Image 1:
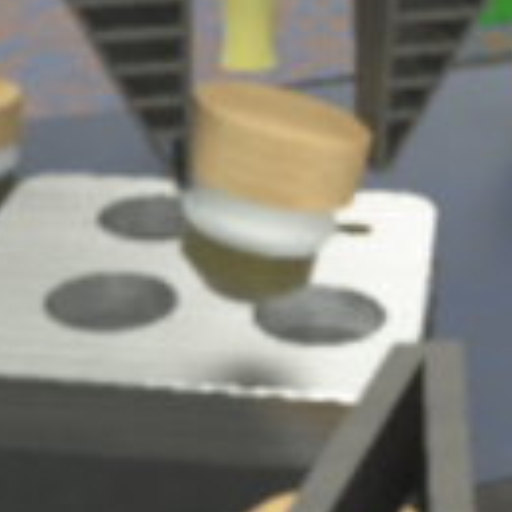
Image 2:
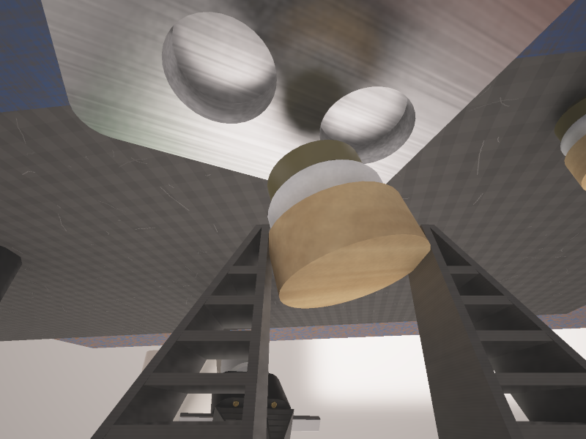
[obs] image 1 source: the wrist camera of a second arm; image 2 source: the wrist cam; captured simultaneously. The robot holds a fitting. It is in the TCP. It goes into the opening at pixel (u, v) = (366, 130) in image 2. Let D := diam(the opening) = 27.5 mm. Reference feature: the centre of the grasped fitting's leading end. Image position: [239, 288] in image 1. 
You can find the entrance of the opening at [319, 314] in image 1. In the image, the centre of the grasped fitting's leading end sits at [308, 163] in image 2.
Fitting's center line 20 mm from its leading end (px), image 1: [263, 192]
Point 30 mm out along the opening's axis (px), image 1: [321, 175]
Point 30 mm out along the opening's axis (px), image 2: [384, 213]
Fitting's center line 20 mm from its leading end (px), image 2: [330, 219]
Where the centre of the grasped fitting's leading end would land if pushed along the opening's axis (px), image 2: [307, 140]
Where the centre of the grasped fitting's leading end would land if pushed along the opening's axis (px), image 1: [239, 332]

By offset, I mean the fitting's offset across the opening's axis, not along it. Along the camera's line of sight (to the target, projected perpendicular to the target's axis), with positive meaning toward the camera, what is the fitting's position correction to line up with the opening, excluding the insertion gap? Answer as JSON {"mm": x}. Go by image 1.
{"mm": -8}
